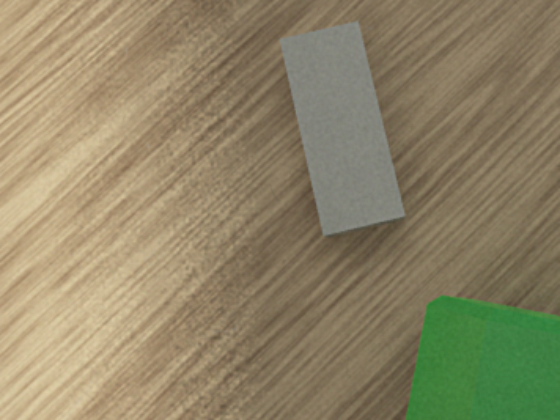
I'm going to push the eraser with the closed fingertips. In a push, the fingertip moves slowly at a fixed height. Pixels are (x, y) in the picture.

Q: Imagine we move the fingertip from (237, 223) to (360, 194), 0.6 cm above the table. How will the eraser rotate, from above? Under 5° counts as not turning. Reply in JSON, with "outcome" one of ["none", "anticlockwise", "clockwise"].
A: {"outcome": "anticlockwise"}
